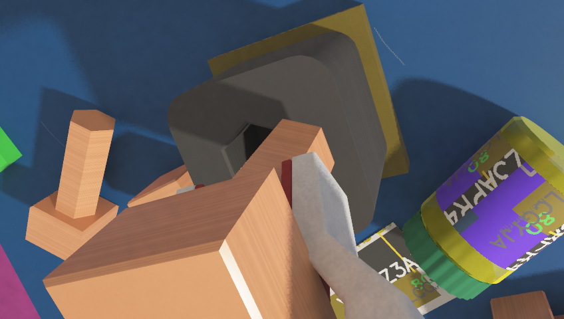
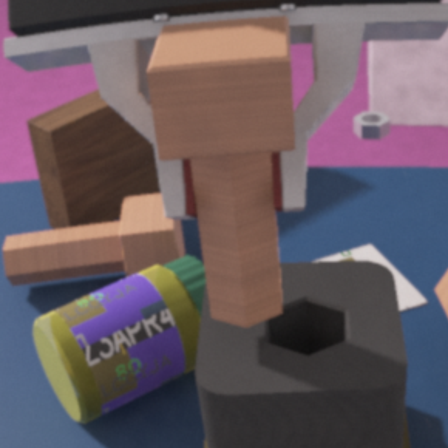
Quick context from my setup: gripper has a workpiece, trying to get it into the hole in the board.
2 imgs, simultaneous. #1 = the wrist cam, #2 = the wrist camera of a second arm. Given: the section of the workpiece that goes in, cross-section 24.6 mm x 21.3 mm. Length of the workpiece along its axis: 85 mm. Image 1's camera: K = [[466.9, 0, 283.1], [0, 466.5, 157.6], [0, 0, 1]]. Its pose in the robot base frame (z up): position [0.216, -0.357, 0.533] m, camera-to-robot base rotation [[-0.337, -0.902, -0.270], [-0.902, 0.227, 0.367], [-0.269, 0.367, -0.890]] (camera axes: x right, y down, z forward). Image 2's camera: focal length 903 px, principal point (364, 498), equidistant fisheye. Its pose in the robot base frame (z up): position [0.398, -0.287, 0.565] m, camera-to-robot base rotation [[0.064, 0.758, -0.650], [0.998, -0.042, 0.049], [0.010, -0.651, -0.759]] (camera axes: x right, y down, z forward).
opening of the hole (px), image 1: (260, 160)
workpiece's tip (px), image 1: (296, 154)
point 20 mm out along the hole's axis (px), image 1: (240, 184)
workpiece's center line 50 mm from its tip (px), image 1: (245, 238)
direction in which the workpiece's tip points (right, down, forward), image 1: [0.25, -0.38, 0.89]
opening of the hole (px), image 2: (307, 324)
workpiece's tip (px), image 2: (247, 303)
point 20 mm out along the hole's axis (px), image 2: (305, 273)
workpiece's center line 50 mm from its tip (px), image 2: (232, 157)
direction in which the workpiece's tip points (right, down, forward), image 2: [0.00, 0.66, 0.75]
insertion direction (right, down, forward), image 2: [-0.01, 0.65, 0.76]
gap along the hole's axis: 11.4 mm
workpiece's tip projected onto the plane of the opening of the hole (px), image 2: (249, 332)
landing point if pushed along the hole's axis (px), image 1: (304, 142)
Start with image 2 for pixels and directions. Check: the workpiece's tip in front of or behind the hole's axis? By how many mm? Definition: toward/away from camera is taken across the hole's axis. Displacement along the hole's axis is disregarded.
in front, 1.6 mm
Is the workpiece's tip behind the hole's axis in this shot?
no
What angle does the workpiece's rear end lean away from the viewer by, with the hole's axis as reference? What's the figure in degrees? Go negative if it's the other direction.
1
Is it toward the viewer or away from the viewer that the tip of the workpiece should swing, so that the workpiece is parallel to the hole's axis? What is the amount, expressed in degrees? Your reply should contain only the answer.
away, 1°
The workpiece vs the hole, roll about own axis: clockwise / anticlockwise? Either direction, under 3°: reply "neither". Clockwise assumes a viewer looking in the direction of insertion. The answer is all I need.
neither
